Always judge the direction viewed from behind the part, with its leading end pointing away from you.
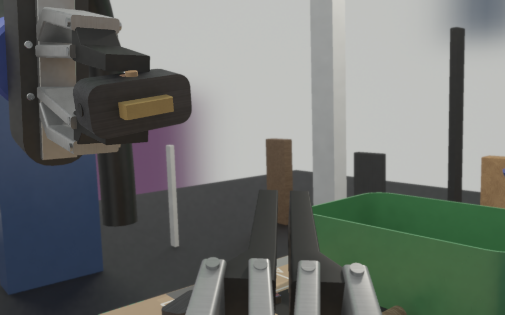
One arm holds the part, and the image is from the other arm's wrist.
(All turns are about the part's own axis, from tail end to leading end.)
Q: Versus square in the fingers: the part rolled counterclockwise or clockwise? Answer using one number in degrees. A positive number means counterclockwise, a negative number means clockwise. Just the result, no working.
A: -8

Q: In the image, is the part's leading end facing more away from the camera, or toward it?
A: Toward
